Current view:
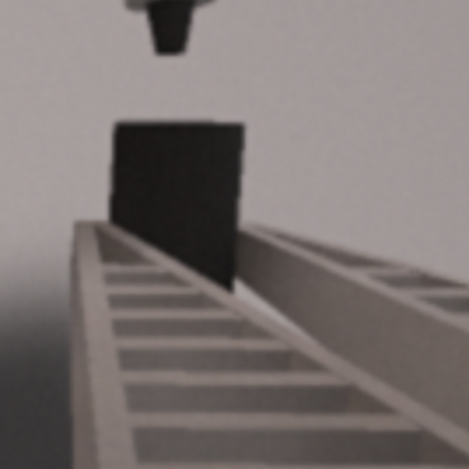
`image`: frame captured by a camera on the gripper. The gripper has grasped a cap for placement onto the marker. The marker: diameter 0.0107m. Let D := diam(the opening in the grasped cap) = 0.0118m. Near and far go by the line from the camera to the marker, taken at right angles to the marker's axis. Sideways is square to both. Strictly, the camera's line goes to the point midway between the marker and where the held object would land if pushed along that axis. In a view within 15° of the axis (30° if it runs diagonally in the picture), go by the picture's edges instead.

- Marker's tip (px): (170, 53)
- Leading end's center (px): (178, 122)
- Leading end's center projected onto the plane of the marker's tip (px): (177, 68)
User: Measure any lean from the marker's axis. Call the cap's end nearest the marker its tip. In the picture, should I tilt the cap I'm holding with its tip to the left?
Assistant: Yes
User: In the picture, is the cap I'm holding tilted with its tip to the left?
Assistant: No
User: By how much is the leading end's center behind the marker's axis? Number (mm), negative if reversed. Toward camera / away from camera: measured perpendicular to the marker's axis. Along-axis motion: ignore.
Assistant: 9.4
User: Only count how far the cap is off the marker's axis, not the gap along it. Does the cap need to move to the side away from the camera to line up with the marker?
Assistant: No
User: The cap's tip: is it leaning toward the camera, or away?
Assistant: toward
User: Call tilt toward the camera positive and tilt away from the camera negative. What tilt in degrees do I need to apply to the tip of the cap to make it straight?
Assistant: -10°
